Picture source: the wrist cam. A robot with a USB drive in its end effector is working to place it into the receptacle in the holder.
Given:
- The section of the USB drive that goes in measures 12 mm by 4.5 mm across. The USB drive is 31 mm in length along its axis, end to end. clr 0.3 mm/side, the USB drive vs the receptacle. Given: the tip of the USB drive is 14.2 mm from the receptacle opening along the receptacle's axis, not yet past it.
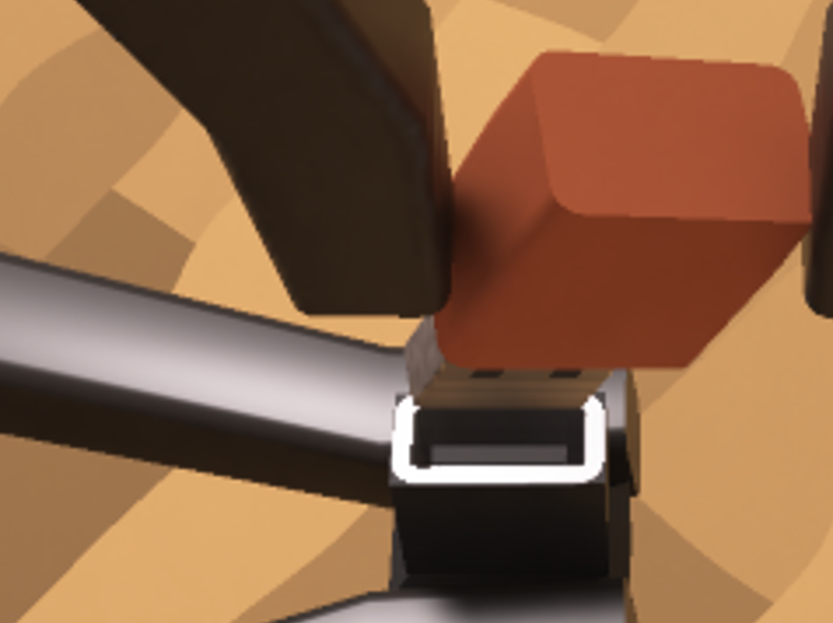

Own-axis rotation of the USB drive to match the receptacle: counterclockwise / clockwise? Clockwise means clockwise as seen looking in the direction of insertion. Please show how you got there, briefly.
Across its leading end, its midline runs from (406, 376) to (578, 378)
Matched to the receptacle, that would run from (405, 359) to (579, 394)
So it's rolled about 12° counterclockwise
=> Clockwise
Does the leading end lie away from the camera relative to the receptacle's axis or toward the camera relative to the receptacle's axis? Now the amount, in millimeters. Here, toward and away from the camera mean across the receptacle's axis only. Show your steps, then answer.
Leading end at (493, 377), receptacle at (498, 437)
Gap along the axis ≈ 14.2 mm
Pushed straight in, it lands at (506, 489)
Its miss has a component of 52.0 px toward the camera
Scale that way ≈ 12.05 px/mm
Offset = 52.0 / 12.05 = 4.3 mm
=> Toward, 4.3 mm
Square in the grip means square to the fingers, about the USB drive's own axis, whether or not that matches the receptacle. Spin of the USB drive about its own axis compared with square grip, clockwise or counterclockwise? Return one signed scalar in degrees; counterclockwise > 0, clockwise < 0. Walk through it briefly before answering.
Across its leading end, its midline runs from (406, 376) to (578, 378)
Square in the fingers, that would run from (405, 361) to (579, 392)
So it's rolled about 10° counterclockwise
=> 10
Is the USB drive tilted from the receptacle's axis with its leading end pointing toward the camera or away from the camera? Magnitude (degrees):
Away, 10°
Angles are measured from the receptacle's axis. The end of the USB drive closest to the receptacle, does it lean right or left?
It leans left.
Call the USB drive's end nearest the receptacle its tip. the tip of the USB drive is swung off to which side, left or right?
left
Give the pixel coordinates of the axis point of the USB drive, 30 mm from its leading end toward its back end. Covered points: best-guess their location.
(669, 149)
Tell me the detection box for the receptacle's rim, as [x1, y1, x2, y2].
[408, 407, 587, 468]
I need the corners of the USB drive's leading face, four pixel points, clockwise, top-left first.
(402, 345), (573, 347), (583, 409), (410, 409)
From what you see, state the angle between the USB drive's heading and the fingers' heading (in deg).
22°
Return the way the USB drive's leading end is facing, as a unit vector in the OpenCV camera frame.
[-0.36, 0.45, 0.82]
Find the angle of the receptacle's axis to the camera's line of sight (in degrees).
32°
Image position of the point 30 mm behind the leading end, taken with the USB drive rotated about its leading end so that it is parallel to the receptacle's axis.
(459, 76)
